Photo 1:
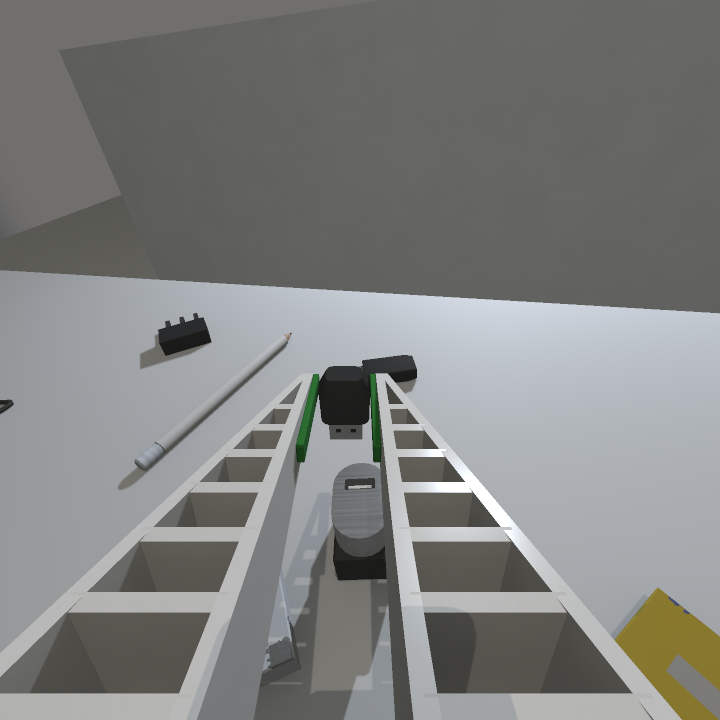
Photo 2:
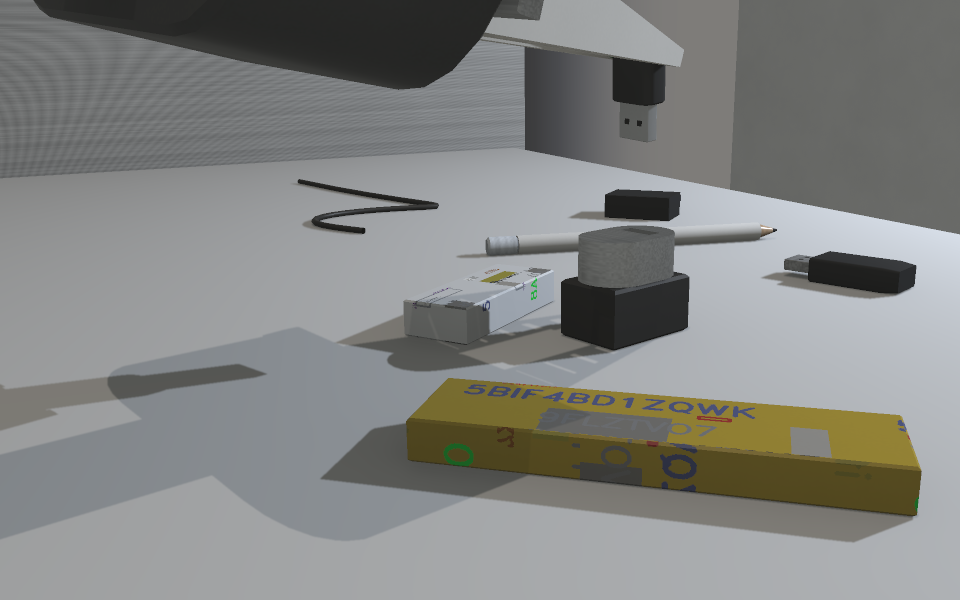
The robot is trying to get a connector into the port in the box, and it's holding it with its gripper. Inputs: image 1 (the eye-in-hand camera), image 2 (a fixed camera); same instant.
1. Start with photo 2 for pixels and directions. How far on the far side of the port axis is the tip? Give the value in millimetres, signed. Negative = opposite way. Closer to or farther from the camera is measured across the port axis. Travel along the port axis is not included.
2

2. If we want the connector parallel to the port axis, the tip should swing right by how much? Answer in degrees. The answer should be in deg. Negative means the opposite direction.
-1

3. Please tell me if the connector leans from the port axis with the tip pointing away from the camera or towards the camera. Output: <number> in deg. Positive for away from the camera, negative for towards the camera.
8

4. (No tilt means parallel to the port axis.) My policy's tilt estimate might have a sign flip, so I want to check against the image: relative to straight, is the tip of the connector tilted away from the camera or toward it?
The tip is tilted away from the camera.
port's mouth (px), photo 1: (359, 483)
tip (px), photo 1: (346, 434)
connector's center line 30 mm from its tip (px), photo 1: (344, 379)
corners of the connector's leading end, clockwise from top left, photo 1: (330, 430), (362, 430), (362, 439), (330, 439)
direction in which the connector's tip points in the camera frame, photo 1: [0.00, 0.72, 0.69]
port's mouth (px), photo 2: (640, 231)
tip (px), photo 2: (637, 138)
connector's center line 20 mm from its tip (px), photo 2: (638, 75)
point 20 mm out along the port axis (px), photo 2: (641, 170)
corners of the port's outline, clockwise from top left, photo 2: (620, 229), (630, 227), (660, 232), (649, 234)
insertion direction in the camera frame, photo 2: [0.02, 0.97, 0.25]
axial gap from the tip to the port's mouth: 30 mm
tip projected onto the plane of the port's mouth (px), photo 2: (635, 230)
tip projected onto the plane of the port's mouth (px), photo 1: (353, 482)

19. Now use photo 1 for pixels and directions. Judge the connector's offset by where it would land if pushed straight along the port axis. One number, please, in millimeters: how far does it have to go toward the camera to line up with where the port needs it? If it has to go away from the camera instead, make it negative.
+1 mm

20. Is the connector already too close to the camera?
No
